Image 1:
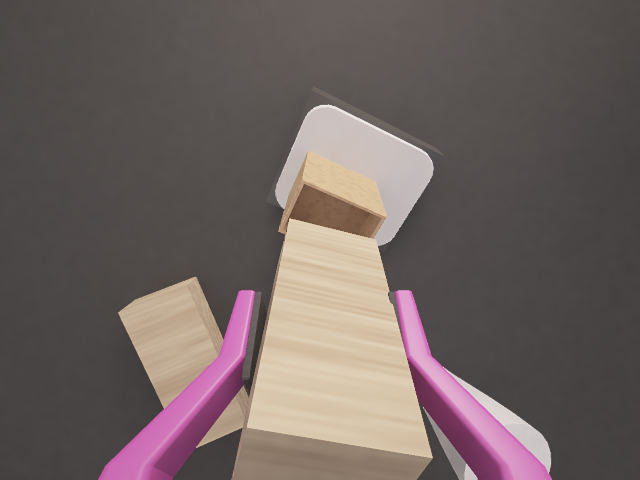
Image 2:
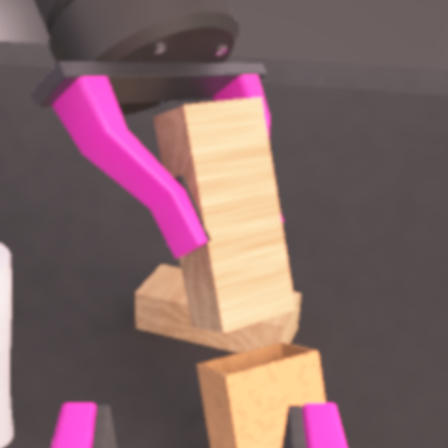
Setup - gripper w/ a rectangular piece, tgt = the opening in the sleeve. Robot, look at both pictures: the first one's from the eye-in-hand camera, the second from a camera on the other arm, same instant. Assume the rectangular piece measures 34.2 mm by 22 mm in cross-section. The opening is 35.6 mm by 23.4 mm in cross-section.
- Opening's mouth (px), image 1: [331, 224]
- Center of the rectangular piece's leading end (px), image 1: [325, 252]
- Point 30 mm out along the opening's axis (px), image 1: [331, 263]
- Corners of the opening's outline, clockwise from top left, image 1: [304, 183], [382, 218], [356, 260], [282, 230]
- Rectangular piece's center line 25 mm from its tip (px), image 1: [325, 292]
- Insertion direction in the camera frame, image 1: [0.02, -0.47, 0.88]
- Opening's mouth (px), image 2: [256, 357]
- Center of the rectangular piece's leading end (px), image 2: [243, 319]
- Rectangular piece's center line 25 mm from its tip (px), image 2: [232, 255]
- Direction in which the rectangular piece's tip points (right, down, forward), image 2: [0.18, 0.97, 0.14]
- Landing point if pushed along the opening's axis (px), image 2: [249, 355]
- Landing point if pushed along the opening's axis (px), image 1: [326, 235]
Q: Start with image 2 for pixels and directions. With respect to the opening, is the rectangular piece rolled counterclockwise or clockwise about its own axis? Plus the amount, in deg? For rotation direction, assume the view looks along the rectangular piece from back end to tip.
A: 9.4 deg counterclockwise
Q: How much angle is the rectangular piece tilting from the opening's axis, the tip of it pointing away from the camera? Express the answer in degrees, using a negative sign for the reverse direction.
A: +0.4
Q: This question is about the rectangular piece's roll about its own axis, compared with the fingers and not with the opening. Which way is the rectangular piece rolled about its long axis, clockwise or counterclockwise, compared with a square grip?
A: Clockwise
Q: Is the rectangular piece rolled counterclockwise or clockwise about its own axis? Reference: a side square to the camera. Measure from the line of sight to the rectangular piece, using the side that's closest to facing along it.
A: Counterclockwise
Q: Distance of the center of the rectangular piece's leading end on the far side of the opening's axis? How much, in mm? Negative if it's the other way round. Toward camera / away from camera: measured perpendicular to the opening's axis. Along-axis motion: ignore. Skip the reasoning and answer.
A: +5.2
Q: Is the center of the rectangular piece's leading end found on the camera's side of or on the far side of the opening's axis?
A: Far side
